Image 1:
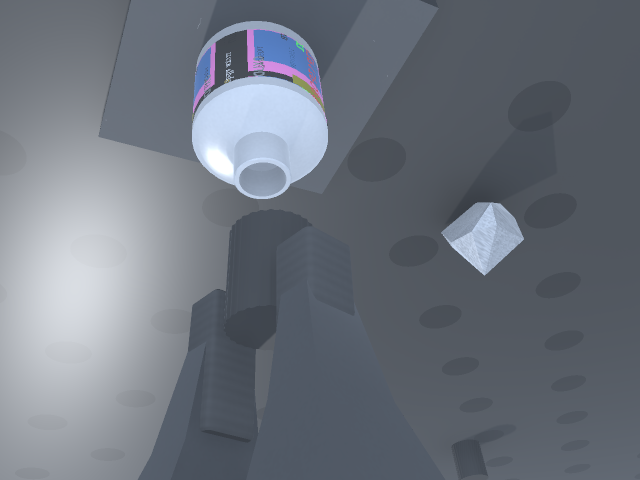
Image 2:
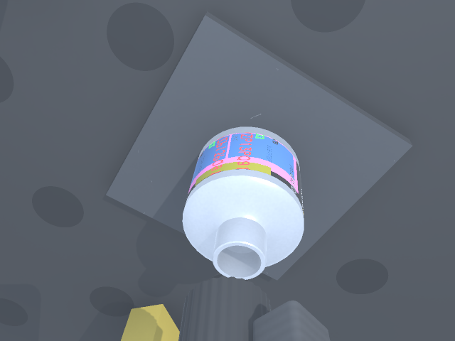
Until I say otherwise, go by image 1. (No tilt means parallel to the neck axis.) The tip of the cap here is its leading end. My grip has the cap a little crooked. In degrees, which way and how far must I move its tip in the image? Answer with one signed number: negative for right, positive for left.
3°
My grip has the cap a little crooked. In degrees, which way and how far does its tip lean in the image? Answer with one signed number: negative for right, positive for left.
-3°
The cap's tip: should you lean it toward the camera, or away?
away
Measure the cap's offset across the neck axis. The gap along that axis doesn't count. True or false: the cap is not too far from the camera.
False
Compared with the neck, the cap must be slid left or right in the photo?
Left
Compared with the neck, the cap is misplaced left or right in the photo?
Right
